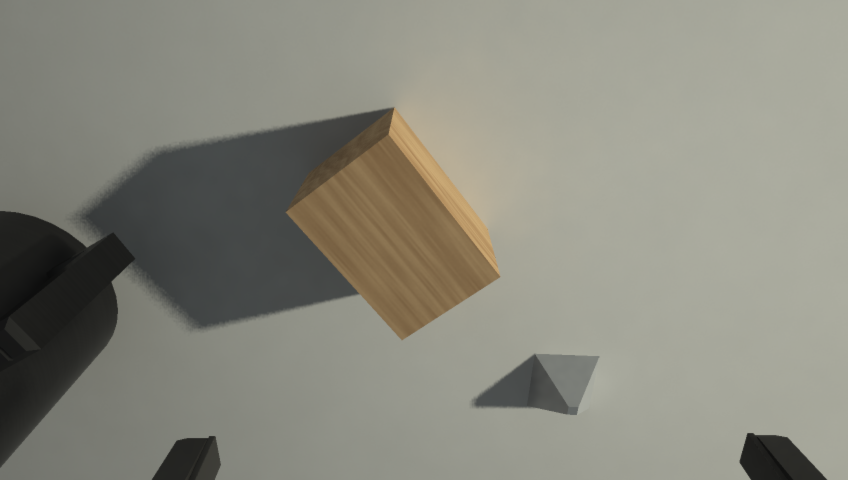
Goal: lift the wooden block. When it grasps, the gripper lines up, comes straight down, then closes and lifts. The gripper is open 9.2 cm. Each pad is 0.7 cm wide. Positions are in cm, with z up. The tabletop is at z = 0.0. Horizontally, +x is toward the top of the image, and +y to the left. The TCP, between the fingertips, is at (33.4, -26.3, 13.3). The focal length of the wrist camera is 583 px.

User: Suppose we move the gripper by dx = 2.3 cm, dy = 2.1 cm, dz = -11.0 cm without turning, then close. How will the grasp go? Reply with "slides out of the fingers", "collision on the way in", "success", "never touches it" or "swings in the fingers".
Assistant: slides out of the fingers

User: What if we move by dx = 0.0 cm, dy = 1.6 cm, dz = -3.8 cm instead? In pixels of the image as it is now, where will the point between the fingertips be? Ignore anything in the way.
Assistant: (397, 330)

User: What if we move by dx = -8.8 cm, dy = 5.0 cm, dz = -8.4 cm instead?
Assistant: (315, 467)

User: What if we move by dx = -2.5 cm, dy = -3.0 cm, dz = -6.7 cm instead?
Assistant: (556, 347)

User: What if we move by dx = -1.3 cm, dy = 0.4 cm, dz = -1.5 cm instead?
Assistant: (450, 445)

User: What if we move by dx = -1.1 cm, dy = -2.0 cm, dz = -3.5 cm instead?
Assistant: (549, 377)
